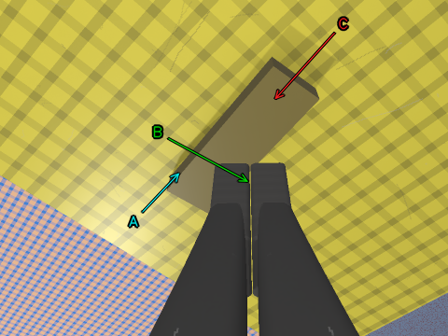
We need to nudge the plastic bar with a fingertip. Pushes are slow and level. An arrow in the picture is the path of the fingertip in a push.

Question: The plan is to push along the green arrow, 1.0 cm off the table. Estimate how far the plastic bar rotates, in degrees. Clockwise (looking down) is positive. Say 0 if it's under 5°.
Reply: -44
